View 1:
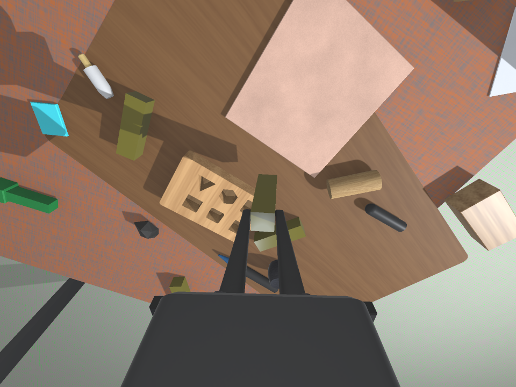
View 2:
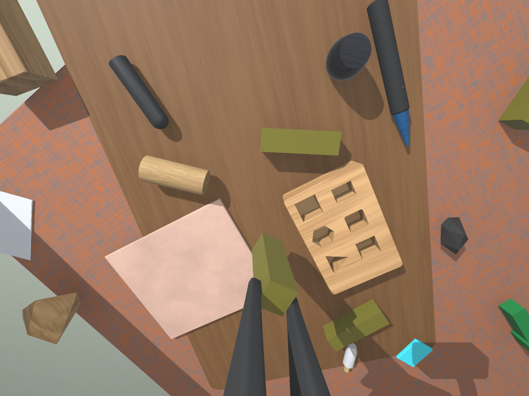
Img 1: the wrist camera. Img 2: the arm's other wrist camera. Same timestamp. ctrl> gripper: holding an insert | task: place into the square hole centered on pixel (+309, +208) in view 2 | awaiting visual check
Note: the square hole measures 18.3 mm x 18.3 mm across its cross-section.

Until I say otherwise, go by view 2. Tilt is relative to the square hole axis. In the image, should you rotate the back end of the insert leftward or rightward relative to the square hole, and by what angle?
Leftward, 4.0°
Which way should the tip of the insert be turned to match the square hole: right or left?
Right
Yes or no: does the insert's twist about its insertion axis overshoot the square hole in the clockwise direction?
No
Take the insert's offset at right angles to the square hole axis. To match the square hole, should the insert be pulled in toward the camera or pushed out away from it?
Pulled in
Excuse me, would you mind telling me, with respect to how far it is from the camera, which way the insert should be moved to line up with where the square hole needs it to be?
Nearer the camera
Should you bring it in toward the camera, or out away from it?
In toward the camera
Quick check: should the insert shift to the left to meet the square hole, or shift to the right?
It should shift to the right.
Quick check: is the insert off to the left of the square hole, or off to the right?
It's off to the left.
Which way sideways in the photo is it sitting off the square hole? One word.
left
